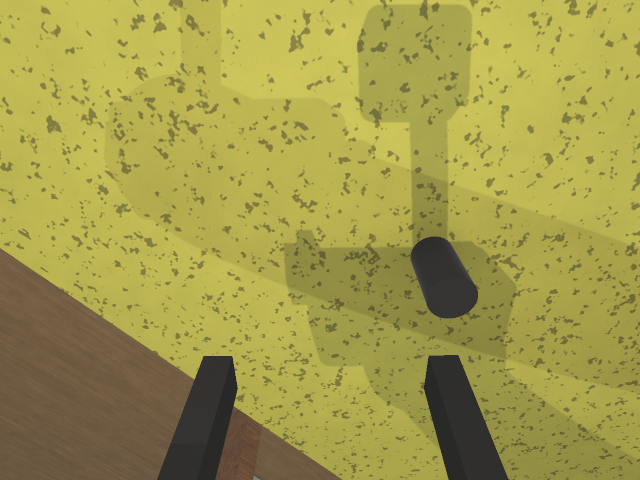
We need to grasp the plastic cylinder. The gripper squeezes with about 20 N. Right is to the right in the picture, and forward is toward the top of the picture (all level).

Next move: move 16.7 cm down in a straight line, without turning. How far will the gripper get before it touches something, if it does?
All the way
